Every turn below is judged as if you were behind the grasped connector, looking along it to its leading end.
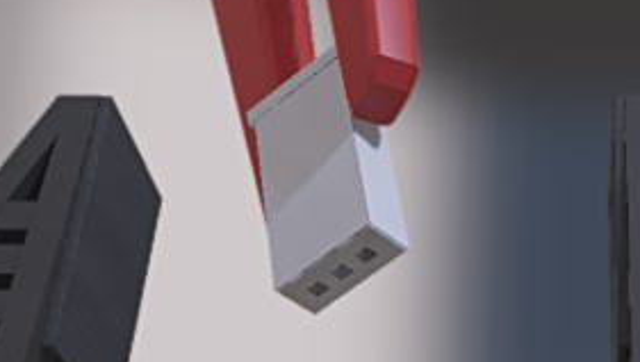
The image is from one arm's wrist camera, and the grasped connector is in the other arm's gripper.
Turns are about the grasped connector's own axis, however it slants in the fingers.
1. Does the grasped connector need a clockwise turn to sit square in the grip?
yes
